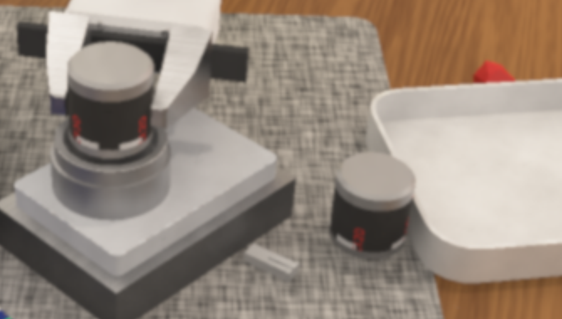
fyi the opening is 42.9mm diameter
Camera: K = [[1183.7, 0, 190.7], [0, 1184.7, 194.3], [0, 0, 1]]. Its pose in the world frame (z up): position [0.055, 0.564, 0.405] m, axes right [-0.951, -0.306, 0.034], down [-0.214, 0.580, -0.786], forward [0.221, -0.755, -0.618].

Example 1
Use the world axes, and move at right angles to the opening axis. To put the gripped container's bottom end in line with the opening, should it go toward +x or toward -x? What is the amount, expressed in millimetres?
0.0 mm
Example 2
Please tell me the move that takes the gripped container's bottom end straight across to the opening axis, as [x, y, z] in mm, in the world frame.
[0.0, 0.0, 0.0]
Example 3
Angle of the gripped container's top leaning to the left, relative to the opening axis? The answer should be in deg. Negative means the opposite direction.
0
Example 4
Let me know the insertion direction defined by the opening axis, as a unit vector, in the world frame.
[0.00, 0.00, -1.00]
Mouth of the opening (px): [110, 137]
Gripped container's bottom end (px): [110, 136]
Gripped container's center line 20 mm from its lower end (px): [110, 102]
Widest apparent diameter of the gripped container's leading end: 74 px
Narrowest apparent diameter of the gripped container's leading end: 43 px
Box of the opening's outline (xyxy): [66, 112, 154, 163]
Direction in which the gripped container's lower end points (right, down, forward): [-0.03, 0.79, 0.62]
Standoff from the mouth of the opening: 0.2 mm
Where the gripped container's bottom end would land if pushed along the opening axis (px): [110, 137]
